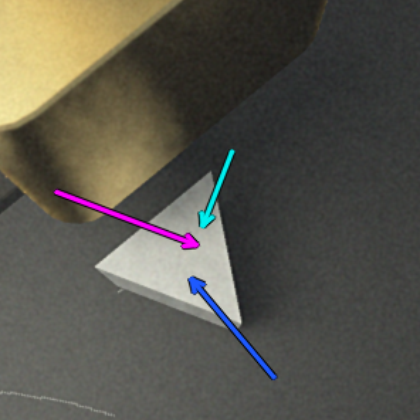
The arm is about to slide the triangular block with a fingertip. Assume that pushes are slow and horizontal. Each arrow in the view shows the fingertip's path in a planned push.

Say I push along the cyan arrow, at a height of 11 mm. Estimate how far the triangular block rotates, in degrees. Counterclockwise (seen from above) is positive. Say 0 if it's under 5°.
0

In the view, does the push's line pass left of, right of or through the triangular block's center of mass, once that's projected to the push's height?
Through it

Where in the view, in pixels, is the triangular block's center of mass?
(185, 265)

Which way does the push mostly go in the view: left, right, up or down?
down

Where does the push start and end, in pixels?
From (232, 151) to (202, 225)
